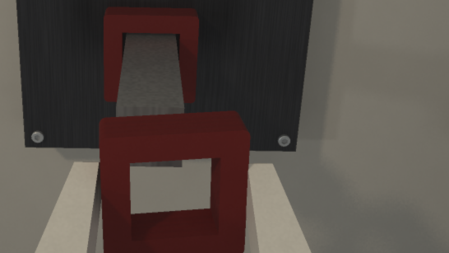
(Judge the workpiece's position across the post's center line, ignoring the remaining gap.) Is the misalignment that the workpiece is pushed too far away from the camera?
Yes
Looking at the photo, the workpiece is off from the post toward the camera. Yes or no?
No
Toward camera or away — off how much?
4.2 mm away from the camera.
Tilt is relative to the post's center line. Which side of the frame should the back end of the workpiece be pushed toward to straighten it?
Left
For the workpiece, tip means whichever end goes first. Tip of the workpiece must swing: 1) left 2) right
2
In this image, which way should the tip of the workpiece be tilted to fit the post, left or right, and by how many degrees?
Right, 6 degrees
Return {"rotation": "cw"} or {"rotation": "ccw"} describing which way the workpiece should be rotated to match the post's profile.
{"rotation": "cw"}
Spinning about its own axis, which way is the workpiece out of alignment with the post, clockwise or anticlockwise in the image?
It's out anticlockwise.
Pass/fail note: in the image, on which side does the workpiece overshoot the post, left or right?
Right
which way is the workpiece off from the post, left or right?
right
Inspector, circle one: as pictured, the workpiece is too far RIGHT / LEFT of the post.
Right
